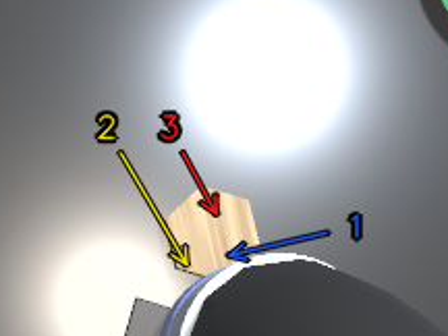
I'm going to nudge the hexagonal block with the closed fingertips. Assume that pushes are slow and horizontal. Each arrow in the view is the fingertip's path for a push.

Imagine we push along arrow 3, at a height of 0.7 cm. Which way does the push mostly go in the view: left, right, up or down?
down

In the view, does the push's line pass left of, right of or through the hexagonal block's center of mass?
Right of it

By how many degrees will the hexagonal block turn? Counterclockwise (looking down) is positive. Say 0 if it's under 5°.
-21
